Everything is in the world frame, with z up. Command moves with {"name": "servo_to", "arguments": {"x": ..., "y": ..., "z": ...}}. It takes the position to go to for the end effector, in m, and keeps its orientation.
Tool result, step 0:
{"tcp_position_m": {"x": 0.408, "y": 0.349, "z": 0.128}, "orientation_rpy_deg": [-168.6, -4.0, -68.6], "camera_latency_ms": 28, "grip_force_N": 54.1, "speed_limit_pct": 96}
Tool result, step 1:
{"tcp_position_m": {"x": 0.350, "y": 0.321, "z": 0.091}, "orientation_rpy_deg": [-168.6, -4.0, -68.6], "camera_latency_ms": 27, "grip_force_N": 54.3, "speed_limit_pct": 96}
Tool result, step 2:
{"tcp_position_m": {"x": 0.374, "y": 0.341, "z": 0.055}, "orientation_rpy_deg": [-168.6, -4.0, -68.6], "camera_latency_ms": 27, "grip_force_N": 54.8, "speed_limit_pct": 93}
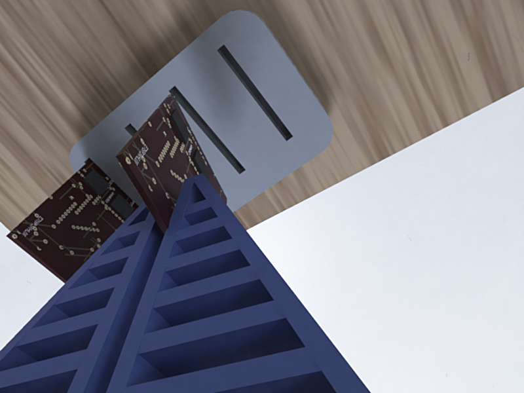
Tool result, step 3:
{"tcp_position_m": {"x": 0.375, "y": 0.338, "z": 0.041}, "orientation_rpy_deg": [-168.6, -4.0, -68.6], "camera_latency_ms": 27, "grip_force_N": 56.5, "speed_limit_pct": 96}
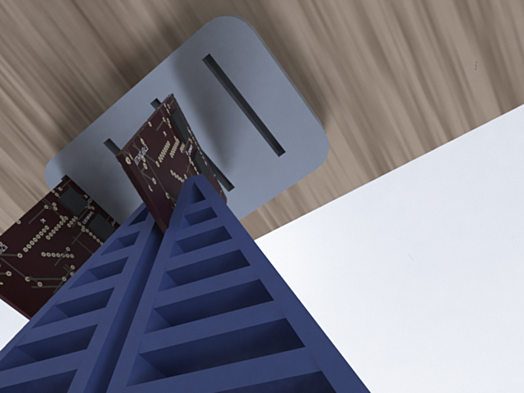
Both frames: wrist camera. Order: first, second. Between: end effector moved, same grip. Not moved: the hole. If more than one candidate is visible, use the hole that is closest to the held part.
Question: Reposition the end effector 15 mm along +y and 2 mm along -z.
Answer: {"name": "servo_to", "arguments": {"x": 0.375, "y": 0.353, "z": 0.039}}

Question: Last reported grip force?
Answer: 56.5 N
